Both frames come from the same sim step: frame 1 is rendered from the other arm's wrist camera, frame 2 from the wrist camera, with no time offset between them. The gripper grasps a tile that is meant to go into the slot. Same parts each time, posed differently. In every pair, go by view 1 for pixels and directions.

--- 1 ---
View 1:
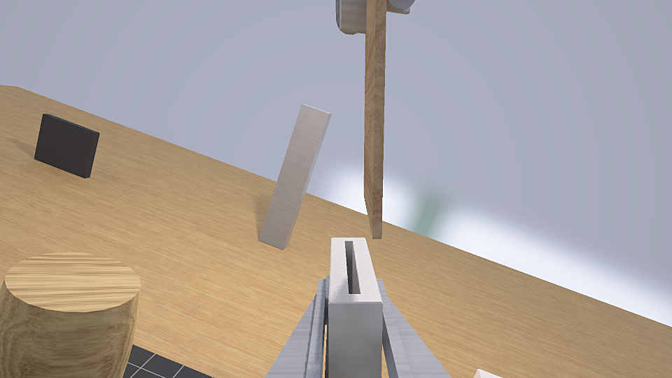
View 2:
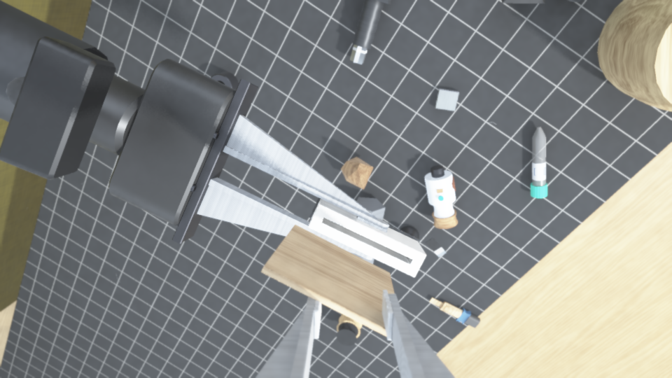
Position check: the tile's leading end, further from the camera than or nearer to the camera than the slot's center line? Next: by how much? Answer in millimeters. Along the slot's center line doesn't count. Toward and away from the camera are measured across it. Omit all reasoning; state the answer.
Nearer, 13 mm

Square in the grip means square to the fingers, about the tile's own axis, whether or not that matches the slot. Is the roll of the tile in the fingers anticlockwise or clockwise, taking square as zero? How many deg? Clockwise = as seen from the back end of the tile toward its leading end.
Clockwise, 26°

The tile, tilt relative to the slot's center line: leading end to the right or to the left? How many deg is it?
0°

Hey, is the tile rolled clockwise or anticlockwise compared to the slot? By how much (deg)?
Clockwise, 2°

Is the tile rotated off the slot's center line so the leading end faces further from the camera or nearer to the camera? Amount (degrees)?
Further, 2°
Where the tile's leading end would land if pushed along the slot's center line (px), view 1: (370, 275)
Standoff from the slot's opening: 21 mm

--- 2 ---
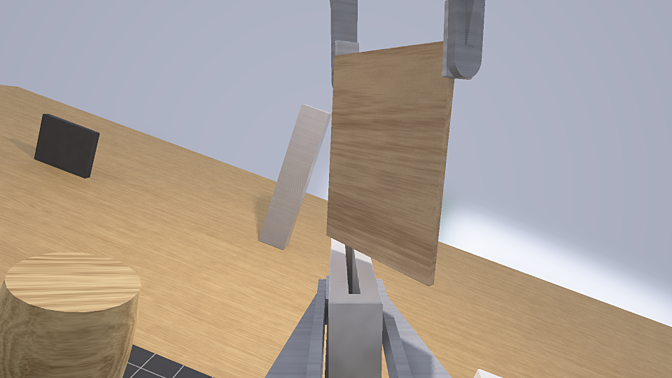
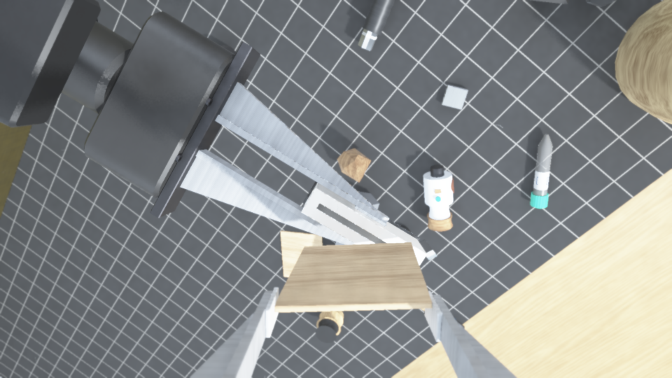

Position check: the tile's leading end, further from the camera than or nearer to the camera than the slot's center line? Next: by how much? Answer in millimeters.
Further, 1 mm

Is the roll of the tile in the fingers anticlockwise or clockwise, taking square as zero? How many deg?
Anticlockwise, 5°

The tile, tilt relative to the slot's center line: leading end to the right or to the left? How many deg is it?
Left, 3°

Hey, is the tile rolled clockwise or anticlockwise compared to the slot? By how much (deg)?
Anticlockwise, 35°

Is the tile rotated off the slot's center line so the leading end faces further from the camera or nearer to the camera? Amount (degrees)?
Further, 3°
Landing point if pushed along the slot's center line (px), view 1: (371, 262)
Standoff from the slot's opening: 2 mm

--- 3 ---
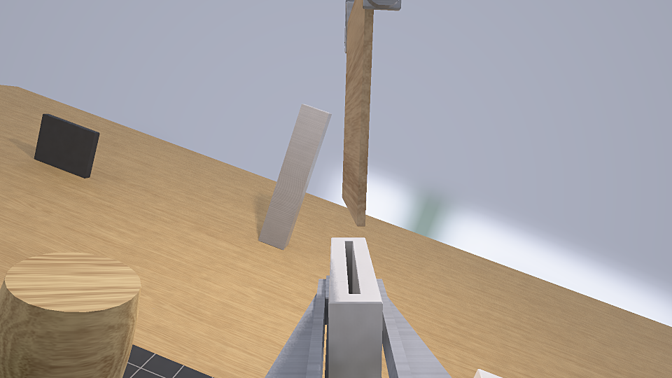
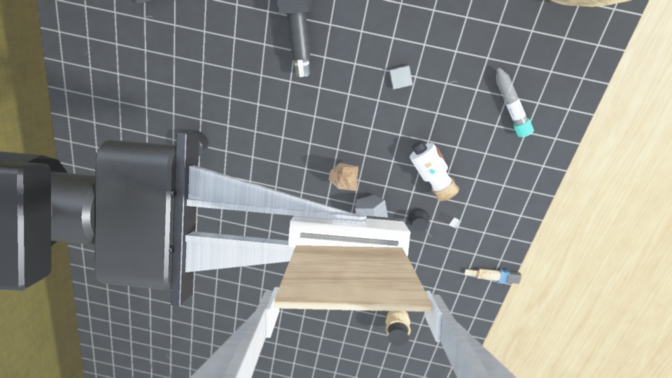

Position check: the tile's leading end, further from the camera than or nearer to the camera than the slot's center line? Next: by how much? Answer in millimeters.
0 mm

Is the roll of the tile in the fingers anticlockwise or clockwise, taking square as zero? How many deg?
0°

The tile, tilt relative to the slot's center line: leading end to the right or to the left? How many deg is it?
Left, 2°

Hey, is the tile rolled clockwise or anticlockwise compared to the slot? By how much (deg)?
Anticlockwise, 3°

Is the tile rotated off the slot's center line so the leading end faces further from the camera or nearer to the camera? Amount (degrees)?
Nearer, 1°
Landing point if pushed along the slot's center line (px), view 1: (351, 262)
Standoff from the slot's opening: 19 mm

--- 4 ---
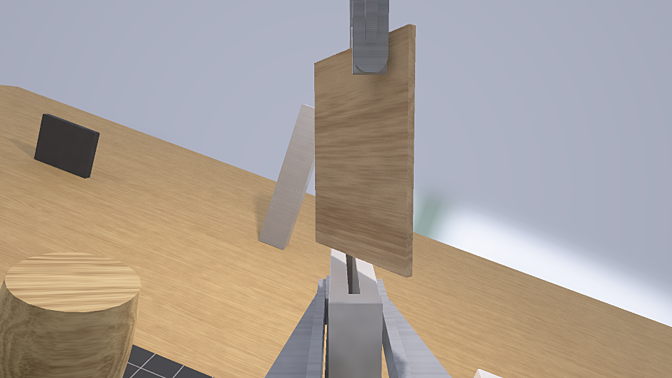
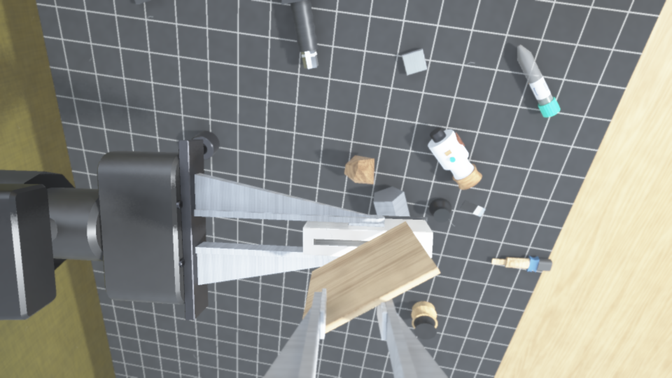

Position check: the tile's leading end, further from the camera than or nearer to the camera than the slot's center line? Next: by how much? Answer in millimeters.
Nearer, 4 mm

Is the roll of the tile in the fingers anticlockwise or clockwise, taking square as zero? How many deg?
Anticlockwise, 31°

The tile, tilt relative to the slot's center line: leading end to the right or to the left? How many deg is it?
0°

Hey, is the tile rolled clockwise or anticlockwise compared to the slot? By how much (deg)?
Anticlockwise, 31°

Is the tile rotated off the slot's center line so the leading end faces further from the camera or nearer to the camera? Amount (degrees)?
Nearer, 3°
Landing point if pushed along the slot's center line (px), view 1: (355, 265)
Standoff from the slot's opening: 3 mm

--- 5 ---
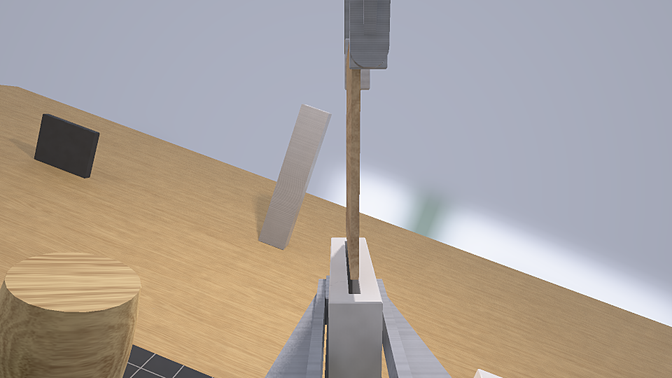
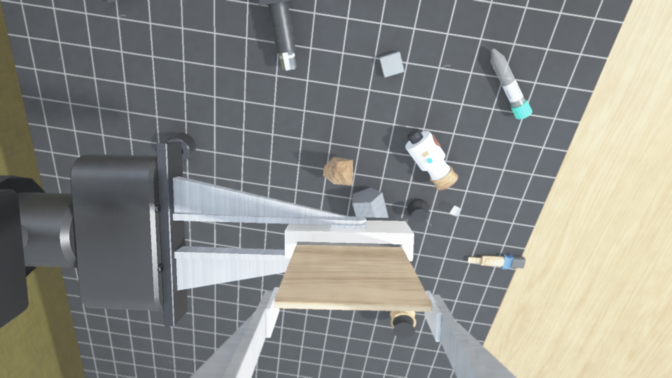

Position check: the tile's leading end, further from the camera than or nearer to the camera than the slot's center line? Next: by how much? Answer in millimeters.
0 mm

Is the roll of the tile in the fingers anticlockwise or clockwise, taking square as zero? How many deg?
0°

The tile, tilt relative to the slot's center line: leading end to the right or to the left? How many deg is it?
0°

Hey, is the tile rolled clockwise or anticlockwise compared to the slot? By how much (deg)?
0°

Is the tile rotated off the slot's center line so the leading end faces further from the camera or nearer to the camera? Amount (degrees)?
0°
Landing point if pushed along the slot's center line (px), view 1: (351, 262)
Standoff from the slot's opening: 4 mm

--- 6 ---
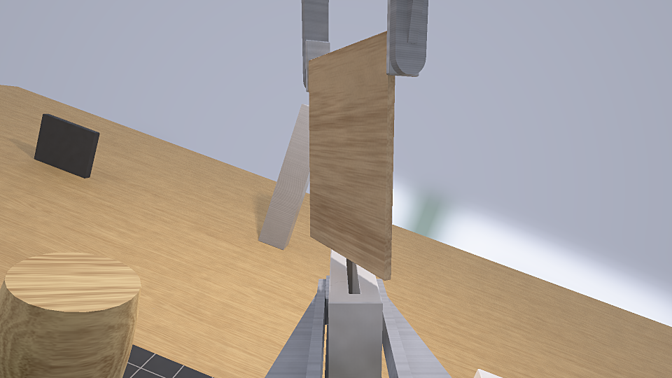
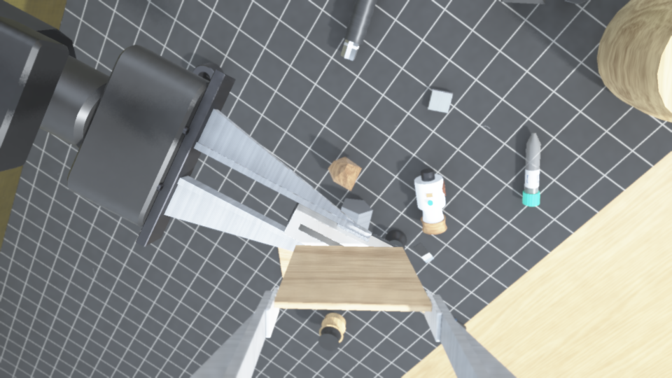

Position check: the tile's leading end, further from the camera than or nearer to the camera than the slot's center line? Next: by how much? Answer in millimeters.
0 mm

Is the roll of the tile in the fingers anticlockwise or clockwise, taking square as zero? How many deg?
0°

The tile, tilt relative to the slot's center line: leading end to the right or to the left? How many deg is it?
0°

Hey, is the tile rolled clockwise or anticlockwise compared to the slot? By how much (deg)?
Anticlockwise, 27°

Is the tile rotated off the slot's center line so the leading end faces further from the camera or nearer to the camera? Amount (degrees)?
0°
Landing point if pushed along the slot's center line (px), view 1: (343, 262)
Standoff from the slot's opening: 3 mm
